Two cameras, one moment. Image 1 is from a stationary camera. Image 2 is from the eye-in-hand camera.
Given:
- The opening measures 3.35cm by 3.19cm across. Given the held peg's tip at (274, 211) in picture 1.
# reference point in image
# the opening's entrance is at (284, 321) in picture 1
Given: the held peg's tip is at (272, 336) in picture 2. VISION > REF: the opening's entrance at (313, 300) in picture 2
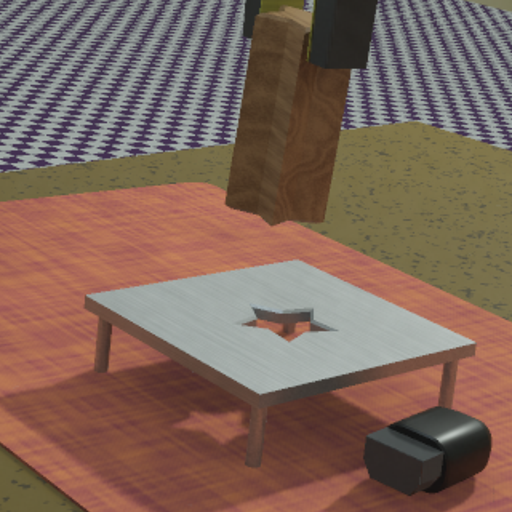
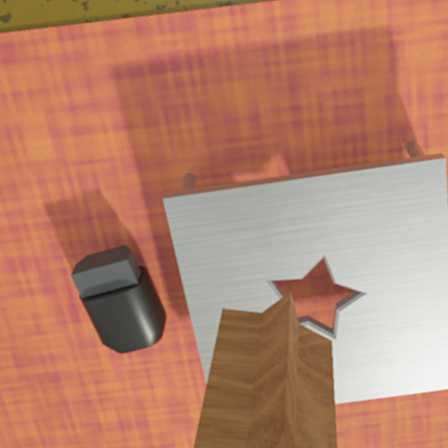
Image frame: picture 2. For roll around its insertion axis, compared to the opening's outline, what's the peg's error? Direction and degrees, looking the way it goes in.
Clockwise 8°

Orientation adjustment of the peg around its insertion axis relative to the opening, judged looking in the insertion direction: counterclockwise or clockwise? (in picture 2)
counterclockwise

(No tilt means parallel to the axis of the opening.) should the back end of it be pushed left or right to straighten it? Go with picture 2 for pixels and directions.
right

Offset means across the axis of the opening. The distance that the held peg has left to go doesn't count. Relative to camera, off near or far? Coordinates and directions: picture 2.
Near

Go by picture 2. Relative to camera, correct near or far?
Far

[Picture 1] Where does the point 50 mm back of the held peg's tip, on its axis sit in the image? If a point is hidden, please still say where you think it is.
(300, 62)

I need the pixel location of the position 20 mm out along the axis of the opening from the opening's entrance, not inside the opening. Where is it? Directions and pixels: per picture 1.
(291, 265)

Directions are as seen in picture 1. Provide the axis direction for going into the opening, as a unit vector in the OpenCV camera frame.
[-0.12, 0.97, 0.21]

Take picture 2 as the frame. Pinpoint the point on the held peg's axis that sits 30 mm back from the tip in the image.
(265, 416)

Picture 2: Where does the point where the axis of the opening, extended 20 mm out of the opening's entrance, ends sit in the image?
(319, 335)

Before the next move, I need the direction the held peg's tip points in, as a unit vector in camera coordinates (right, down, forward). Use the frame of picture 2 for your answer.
[0.04, -0.40, 0.92]

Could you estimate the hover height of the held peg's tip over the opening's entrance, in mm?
45.5 mm

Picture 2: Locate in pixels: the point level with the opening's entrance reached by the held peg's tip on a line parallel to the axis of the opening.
(269, 253)

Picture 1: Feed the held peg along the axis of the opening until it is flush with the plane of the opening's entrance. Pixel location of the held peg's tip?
(259, 344)
